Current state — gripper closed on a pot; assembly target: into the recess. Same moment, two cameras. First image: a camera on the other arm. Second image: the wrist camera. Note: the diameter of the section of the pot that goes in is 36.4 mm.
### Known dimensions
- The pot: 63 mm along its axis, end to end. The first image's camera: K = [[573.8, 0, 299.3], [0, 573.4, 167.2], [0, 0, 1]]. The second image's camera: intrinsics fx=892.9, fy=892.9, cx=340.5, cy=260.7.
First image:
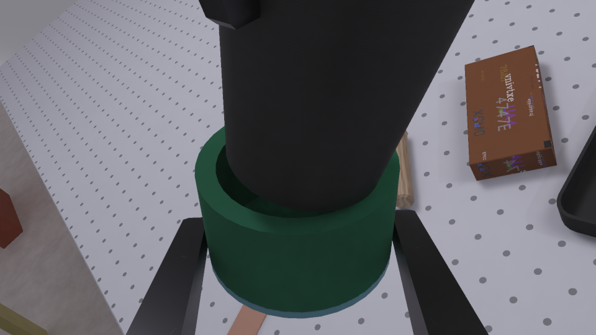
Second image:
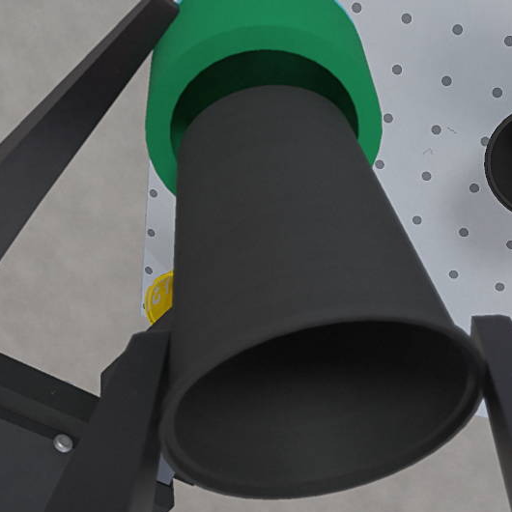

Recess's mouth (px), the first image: (297, 161)
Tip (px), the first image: (304, 154)
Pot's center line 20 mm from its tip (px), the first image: (320, 83)
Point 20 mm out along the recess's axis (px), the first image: (294, 89)
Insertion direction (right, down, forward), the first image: [0.03, 0.77, 0.63]
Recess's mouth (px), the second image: (265, 136)
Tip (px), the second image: (266, 156)
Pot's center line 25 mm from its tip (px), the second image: (287, 246)
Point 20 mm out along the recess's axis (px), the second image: (271, 191)
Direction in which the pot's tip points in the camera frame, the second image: [-0.21, -0.74, 0.64]
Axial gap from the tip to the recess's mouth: 4 mm
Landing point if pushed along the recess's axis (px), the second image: (265, 147)
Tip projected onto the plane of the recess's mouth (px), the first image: (304, 166)
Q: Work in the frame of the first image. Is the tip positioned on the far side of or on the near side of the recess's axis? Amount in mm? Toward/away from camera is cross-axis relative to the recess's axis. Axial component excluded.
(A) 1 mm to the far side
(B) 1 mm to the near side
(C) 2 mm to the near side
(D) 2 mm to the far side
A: C
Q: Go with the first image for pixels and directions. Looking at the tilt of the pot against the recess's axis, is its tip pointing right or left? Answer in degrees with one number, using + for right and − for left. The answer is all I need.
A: -10.5
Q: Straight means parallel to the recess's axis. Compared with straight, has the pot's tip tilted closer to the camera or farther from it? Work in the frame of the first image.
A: Farther from the camera.
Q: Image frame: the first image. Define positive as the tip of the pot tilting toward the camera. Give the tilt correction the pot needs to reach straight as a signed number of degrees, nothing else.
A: 3.4
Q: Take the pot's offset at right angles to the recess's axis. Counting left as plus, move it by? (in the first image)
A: 2 mm
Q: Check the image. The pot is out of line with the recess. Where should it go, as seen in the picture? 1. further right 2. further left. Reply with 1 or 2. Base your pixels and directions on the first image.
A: 2
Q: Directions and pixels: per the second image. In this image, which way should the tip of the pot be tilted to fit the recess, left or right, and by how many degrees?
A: Right, 5.1 degrees
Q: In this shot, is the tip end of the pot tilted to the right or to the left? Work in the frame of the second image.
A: It's tilted to the left.
